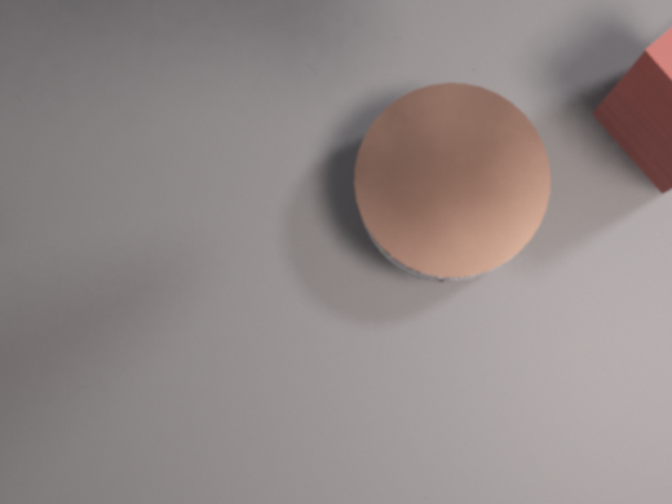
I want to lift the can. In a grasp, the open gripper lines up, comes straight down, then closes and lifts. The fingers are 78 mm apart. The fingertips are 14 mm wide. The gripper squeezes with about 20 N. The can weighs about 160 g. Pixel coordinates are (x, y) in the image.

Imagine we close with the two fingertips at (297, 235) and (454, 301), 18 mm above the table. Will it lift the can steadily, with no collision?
No
